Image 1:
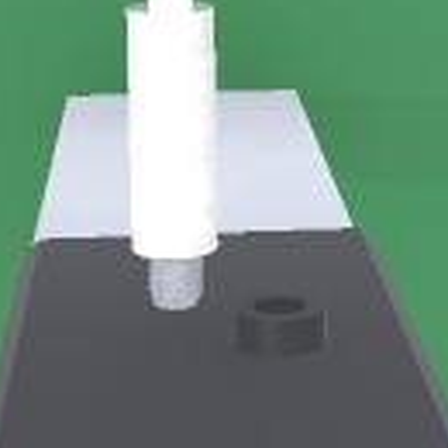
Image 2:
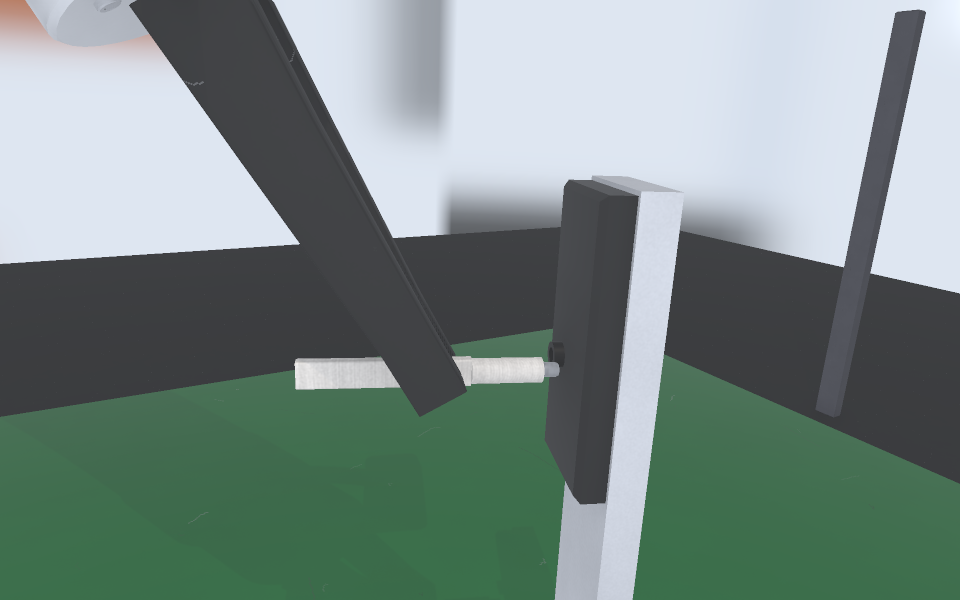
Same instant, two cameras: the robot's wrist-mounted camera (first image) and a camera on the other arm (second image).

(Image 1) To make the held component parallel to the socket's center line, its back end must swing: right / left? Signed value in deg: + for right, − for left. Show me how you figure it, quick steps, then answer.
Tip at x=176, y=303
20 mm back along its center line: x=171, y=60
If it were straight, that would be at x=171, y=60
The difference has a component of 0.0 px left
At about 12.55 px/mm, that's 0.0 / 12.55 = 0.0 mm
Its back end leans asin(0.0 / 20) = 0° that way
=> 0
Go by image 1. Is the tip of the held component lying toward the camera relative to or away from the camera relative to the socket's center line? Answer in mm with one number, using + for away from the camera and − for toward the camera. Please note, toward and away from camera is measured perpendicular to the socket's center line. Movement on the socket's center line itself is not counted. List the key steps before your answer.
Image 1: tip at x=176, y=303, socket at x=279, y=305
Image 2: tip at x=557, y=369, socket at x=551, y=354
Let g be the gap along the axis, d the offset away from image 1's camera, and s the offset to the right in image 1
s ≈ -8.3 mm
In image 1 it looks 0.3 mm out along the axis: 0.95 g + 0.31 d + 0.01 s = 0.3
In image 2 it looks 4.0 mm across the axis (down is positive): 0.92 d - 0.39 s = 4.0
Solving: g = 0.1 mm, d = 0.8 mm
=> +0.8
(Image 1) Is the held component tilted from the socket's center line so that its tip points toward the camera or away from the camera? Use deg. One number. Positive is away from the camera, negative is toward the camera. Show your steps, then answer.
Tip at x=176, y=303
20 mm back along its center line: x=171, y=60
If it were straight, that would be at x=171, y=60
The difference has a component of 0.0 px away from the camera
At about 2.23 px/mm, that's 0.0 / 2.23 = 0.0 mm
Its back end leans asin(0.0 / 20) = 0° that way
=> 0
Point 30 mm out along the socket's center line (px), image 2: x=447, y=356
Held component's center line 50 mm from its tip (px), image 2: x=374, y=372
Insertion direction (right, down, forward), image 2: [0.99, 0.00, 0.15]
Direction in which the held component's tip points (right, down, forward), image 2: [0.99, 0.00, 0.15]
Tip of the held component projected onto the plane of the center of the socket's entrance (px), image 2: x=558, y=369
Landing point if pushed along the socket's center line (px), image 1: x=176, y=304
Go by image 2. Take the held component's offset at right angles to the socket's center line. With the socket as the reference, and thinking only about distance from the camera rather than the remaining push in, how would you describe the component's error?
Closer to the camera than the target
